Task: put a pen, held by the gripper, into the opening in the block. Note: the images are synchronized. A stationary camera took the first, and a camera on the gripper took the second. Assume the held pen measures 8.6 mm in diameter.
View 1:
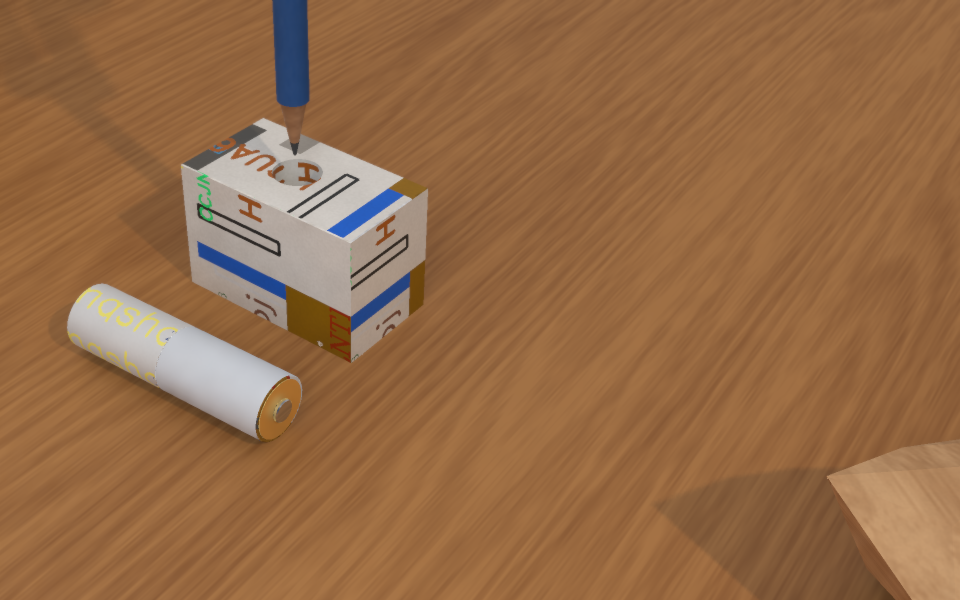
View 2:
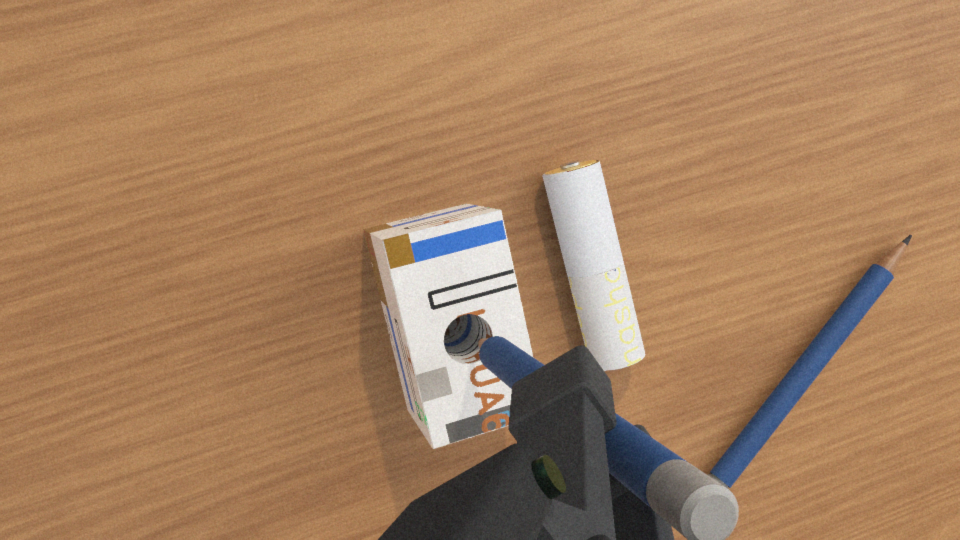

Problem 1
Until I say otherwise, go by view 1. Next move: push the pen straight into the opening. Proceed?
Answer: Yes. It's lined up and straight, so slide it straight in.
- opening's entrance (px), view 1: (297, 172)
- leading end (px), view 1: (295, 154)
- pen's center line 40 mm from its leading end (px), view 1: (290, 17)
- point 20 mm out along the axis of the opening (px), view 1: (295, 107)
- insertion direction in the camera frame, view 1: [-0.05, 0.79, 0.61]
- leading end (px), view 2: (479, 340)
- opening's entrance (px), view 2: (468, 339)
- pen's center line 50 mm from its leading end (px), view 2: (537, 385)
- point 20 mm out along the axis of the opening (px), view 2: (487, 354)
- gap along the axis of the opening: 7 mm
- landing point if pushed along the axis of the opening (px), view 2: (472, 335)
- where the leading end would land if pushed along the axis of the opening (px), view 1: (295, 175)
